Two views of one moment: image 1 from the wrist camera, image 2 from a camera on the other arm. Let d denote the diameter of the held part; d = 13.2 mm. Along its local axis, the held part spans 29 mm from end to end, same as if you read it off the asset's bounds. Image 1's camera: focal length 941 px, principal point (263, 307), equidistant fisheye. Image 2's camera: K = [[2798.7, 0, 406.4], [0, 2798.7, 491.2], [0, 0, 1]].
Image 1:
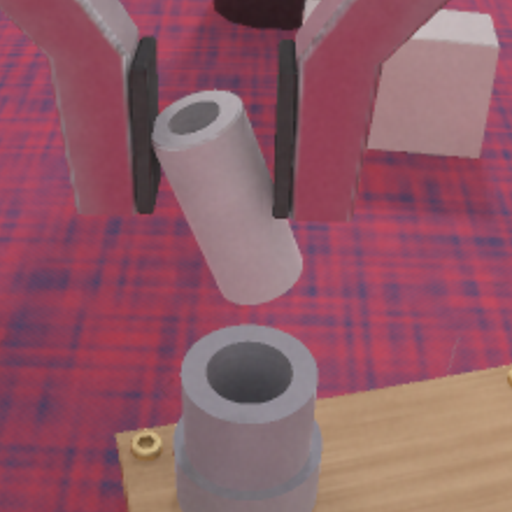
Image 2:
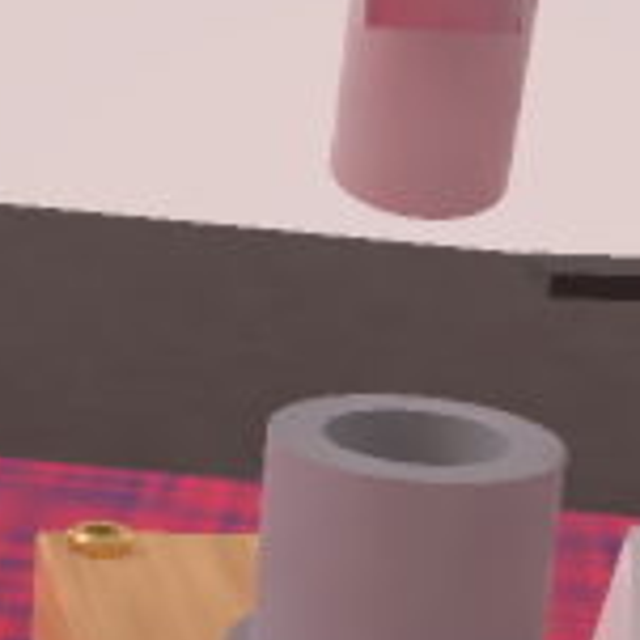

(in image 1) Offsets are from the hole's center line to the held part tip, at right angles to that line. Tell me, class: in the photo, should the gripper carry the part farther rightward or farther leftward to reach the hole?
It should carry it farther leftward.
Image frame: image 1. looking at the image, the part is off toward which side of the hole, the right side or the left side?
the right side
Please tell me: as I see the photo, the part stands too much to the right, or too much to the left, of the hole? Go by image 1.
Too much to the right
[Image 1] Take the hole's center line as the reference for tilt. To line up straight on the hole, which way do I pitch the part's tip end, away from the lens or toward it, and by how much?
Toward the lens, 2°
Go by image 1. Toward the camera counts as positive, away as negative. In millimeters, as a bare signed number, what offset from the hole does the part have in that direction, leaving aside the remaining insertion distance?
-1.7
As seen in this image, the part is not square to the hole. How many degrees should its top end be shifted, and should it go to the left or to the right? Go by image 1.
19 degrees, to the right
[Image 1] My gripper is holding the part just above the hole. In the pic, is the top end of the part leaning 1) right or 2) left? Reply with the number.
2
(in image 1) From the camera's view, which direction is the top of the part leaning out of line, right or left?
Left
